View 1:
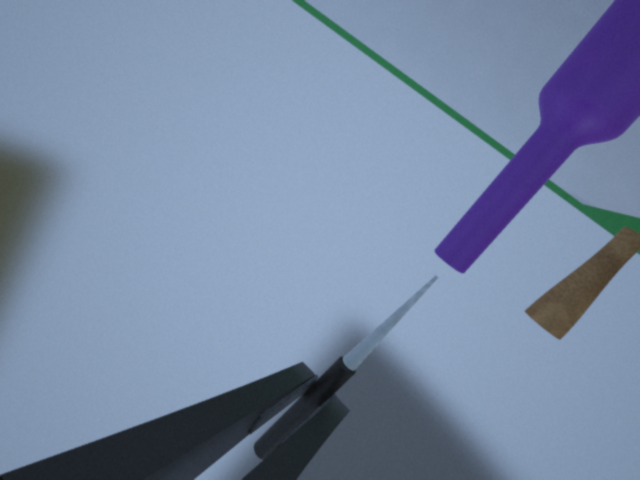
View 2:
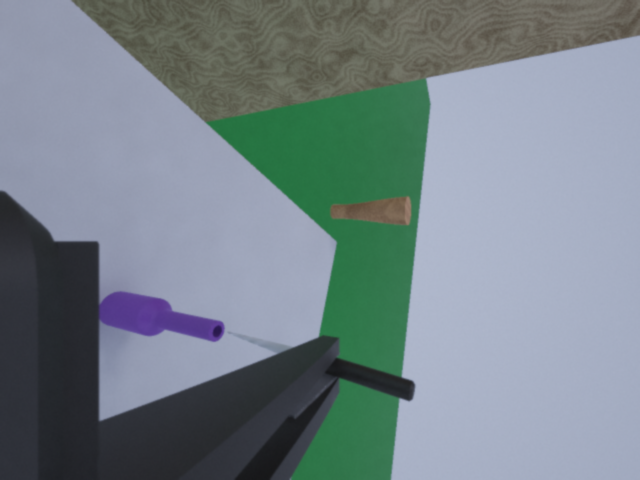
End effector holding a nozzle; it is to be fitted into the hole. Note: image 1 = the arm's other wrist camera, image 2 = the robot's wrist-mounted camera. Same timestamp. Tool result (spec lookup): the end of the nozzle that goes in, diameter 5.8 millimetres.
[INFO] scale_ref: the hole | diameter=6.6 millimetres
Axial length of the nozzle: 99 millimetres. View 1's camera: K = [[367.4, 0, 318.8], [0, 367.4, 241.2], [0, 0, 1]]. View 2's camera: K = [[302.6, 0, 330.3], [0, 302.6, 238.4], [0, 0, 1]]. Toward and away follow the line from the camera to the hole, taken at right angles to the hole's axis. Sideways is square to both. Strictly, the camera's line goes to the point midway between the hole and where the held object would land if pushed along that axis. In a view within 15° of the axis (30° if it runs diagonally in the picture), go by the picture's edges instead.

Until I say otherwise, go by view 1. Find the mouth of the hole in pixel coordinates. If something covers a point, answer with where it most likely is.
(448, 262)

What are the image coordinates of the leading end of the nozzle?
(437, 276)

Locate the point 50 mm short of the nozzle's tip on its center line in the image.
(338, 374)

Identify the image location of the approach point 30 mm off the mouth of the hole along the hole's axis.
(388, 330)

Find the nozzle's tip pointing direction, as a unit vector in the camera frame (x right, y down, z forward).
[0.61, -0.73, -0.30]

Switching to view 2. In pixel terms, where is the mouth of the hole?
(217, 331)

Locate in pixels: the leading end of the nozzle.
(227, 332)

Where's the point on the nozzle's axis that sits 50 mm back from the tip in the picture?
(306, 357)

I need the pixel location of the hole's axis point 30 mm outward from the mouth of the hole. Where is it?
(261, 341)

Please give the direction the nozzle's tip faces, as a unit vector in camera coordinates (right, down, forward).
[-0.89, -0.10, 0.45]

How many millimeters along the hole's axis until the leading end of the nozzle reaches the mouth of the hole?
5.9 mm

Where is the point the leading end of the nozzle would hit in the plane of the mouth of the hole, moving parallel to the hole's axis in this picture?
(219, 330)

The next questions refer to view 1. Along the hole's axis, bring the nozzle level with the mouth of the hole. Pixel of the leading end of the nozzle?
(449, 262)

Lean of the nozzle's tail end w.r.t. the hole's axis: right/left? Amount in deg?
left, 4°

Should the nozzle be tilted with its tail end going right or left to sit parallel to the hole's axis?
right

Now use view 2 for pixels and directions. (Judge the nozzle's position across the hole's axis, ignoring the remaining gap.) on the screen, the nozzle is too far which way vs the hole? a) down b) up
b

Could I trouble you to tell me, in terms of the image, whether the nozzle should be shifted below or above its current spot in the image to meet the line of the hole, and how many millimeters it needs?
Below, 0.8 mm

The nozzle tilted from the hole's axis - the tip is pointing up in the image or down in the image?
up

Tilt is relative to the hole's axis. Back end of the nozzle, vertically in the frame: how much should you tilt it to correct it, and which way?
4°, up
